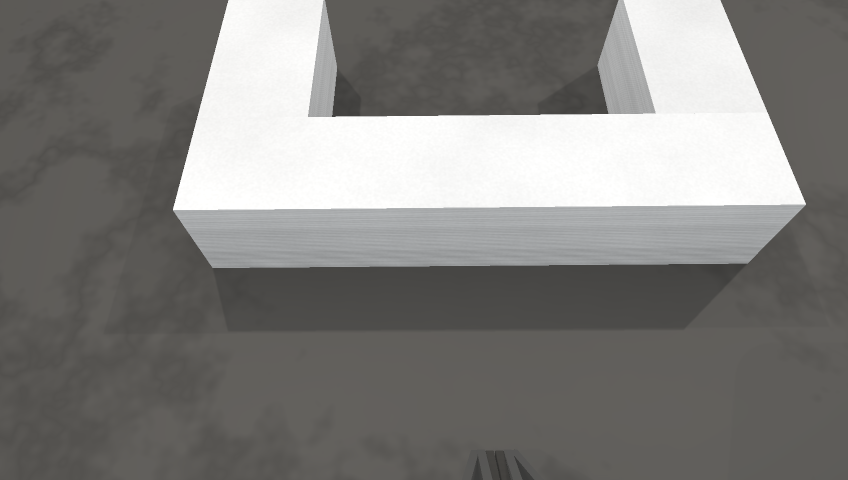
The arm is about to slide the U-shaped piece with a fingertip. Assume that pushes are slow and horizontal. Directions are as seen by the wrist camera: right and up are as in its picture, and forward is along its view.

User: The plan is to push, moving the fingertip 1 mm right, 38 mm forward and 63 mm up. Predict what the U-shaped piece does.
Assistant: It slides along with almost no turn.

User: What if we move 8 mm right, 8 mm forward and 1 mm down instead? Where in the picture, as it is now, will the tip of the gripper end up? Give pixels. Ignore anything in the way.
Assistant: (527, 460)

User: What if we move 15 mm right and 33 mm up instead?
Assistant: (569, 301)
